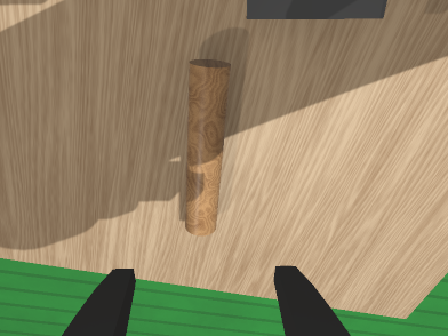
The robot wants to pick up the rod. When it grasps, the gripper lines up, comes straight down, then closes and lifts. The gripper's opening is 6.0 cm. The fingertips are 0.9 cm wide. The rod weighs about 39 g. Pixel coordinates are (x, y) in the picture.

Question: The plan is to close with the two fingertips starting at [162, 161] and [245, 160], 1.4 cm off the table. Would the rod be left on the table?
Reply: No.
